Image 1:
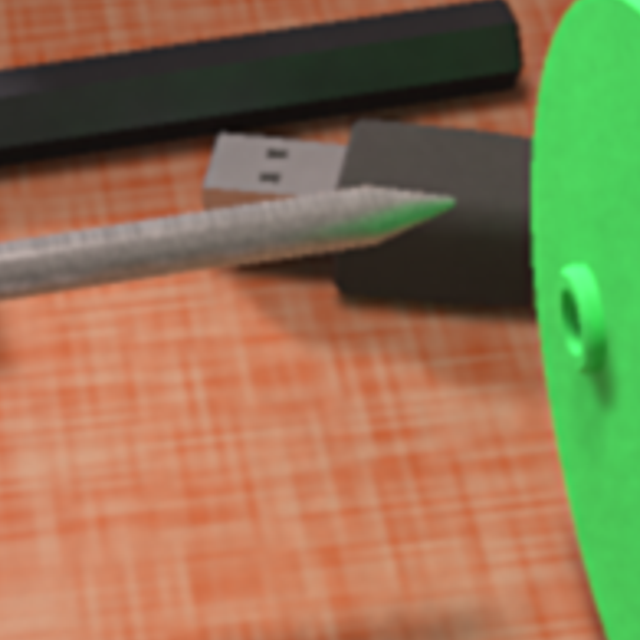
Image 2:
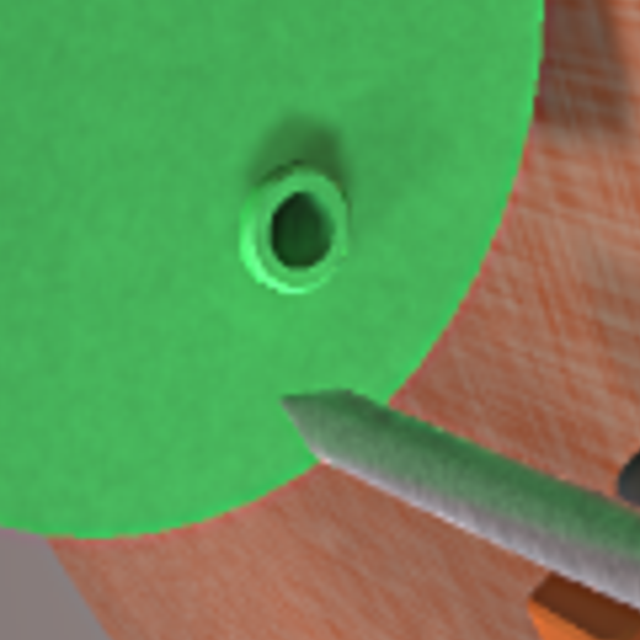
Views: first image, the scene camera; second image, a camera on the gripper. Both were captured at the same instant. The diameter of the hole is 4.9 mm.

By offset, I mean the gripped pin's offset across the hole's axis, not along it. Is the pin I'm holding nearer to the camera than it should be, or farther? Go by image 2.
It's nearer than it should be.
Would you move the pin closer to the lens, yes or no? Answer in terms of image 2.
No
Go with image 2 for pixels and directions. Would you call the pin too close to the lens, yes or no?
Yes
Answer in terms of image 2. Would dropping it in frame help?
No
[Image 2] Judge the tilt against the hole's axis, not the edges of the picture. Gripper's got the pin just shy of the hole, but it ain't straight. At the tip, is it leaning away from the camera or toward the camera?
Toward
